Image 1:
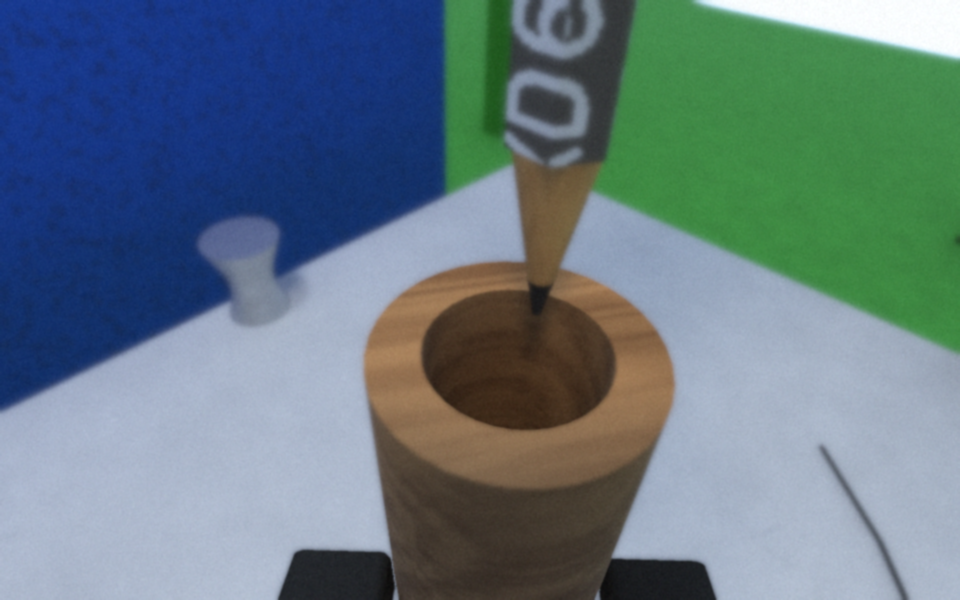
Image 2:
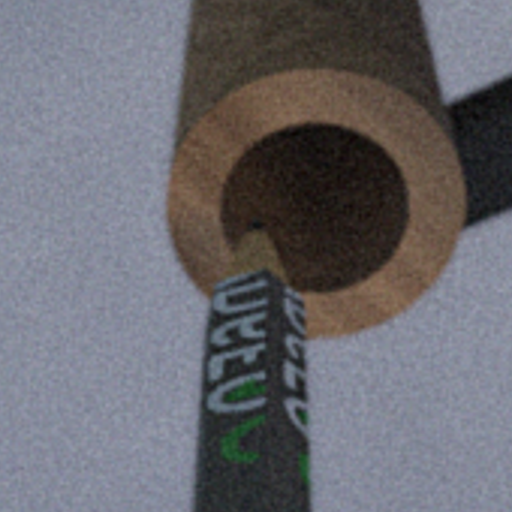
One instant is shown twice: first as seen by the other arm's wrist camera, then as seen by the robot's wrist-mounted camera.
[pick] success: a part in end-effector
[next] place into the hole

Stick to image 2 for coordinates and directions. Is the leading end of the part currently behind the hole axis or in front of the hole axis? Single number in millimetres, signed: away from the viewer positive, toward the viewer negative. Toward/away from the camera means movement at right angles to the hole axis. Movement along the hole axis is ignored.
+1
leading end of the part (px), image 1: (536,312)
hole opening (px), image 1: (518,350)
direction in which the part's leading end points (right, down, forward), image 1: [-0.03, 0.77, 0.64]
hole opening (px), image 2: (314,210)
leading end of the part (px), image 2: (256,221)
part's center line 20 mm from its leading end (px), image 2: (253,350)
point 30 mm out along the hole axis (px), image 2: (325,418)
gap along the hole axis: 0 mm
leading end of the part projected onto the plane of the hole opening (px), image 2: (256,220)
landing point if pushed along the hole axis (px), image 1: (536,313)
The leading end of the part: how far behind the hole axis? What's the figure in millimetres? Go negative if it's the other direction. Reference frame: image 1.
+5
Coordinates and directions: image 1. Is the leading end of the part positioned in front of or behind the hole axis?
behind
